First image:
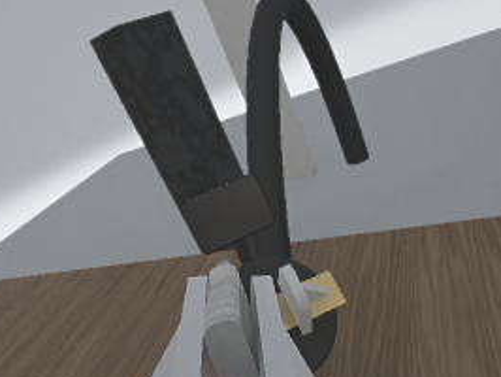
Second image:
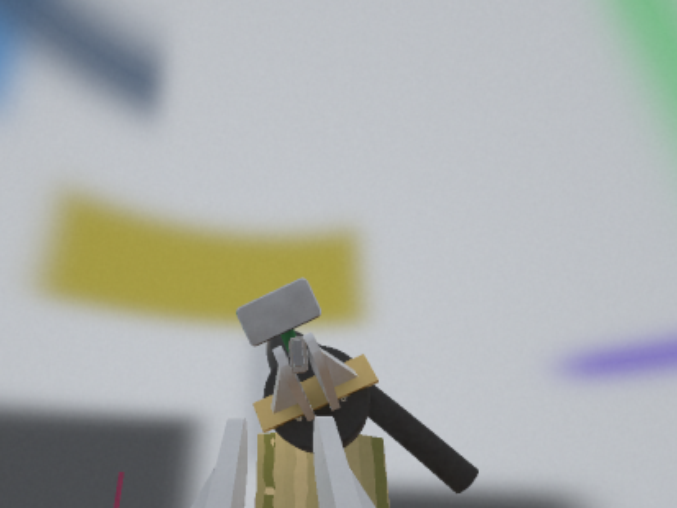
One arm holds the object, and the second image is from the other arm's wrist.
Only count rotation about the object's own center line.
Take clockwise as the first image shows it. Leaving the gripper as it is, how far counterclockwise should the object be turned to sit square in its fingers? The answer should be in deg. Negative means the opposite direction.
-19
